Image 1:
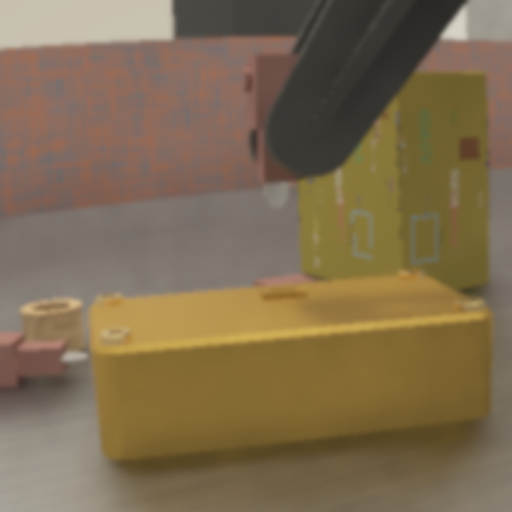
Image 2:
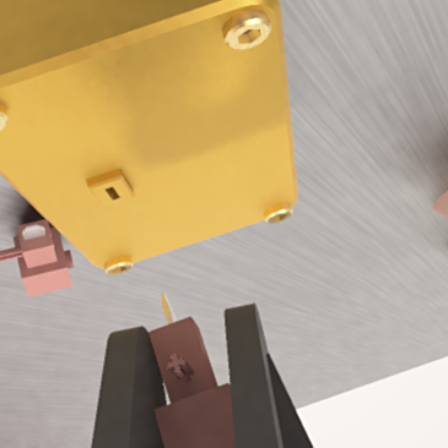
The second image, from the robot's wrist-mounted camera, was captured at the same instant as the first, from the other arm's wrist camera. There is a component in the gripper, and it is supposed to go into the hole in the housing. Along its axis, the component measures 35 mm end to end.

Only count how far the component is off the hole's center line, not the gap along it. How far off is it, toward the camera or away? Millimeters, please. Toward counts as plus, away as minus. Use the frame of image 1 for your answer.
+3.9 mm
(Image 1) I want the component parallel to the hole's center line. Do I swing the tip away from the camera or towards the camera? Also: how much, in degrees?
2 degrees towards
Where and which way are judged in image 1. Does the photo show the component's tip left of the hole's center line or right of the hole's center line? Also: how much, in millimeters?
0.7 mm left
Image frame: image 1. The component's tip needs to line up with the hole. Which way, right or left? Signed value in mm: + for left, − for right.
-0.7
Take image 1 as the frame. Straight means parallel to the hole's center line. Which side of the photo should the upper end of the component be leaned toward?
The left.
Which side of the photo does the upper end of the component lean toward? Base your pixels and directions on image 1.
The right.
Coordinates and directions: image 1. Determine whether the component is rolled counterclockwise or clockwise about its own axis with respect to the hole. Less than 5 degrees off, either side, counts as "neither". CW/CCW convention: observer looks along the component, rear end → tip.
neither
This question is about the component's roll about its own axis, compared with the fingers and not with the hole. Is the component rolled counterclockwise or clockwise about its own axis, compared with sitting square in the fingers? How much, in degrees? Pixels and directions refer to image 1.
0 degrees
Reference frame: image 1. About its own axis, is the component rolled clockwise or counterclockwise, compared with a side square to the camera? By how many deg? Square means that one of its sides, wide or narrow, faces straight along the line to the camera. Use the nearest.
Can't tell exactly from this view: probably between 3 degrees clockwise and 50 degrees counterclockwise. I'd look again from closer, or from another side.
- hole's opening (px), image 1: (283, 288)
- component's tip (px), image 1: (276, 207)
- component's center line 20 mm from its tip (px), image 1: (277, 121)
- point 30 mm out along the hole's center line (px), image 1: (277, 163)
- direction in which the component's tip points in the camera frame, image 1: [0.00, 0.95, 0.30]
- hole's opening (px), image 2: (112, 193)
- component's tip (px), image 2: (163, 295)
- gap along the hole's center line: 20.2 mm
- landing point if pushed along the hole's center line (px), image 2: (134, 189)
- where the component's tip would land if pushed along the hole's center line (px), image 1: (280, 292)
